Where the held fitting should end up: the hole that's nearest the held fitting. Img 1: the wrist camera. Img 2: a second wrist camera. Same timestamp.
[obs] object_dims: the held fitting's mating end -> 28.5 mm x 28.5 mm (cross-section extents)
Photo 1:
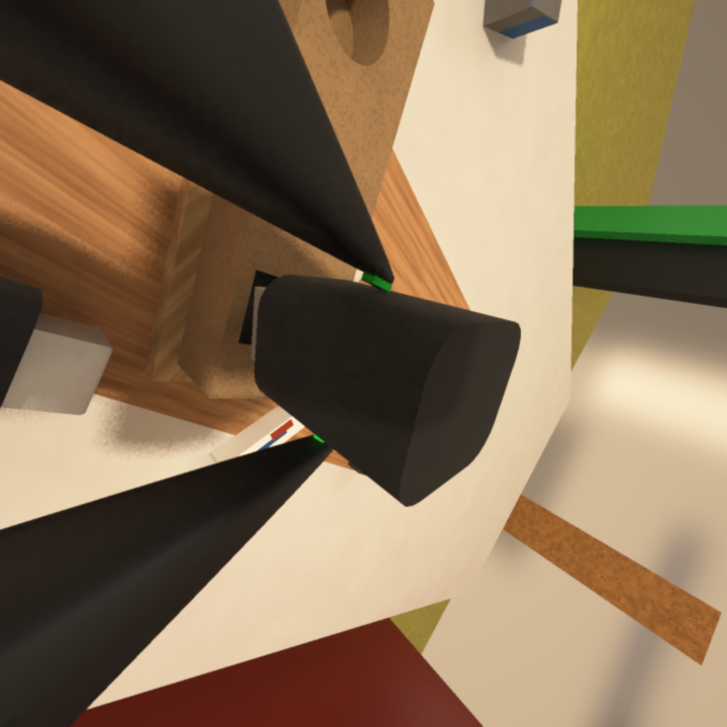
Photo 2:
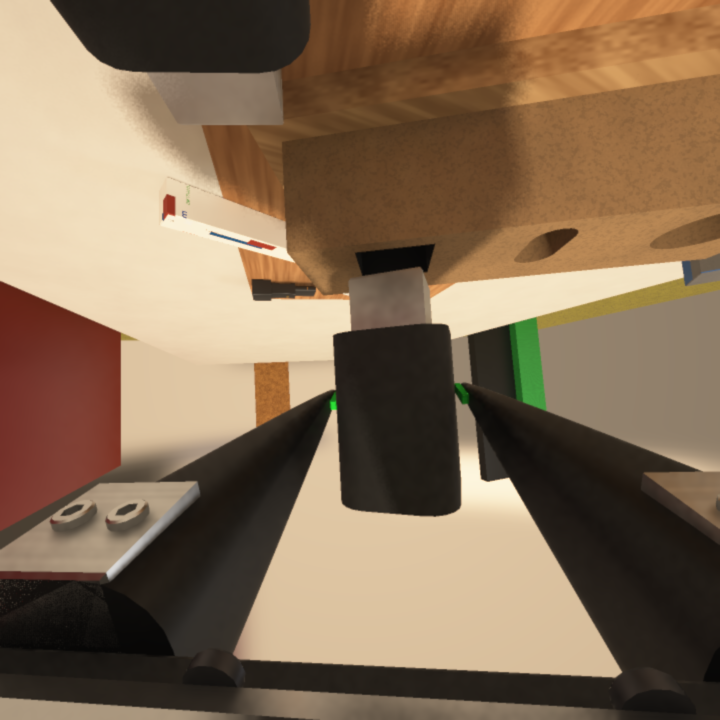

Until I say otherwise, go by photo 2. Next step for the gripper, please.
Roll the held fitting 11 degrees clockwise, as seen from its rear end. Move the held fitting 1.9 mm right and 3.1 mm farther from the camera. Then push it straight in.

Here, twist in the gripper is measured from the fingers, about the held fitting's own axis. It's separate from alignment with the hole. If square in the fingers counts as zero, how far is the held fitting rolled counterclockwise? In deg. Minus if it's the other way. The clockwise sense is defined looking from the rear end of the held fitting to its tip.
11

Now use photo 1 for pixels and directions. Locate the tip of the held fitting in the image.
(283,322)

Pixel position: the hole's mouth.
(279,314)

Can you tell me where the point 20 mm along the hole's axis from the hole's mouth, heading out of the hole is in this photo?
(305,325)

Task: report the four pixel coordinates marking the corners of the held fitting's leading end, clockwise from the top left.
(254,287), (313,291), (306,350), (251,356)

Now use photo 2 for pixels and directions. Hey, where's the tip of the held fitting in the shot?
(391,282)

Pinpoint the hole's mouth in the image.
(394,263)

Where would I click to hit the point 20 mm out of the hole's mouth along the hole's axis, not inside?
(398,308)

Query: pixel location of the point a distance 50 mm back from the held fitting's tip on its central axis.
(399,401)

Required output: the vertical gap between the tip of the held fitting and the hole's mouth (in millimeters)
9.2 mm

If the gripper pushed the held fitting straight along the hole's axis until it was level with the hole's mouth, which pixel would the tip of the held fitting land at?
(390,261)

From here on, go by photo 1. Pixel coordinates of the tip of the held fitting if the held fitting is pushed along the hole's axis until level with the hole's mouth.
(272,317)
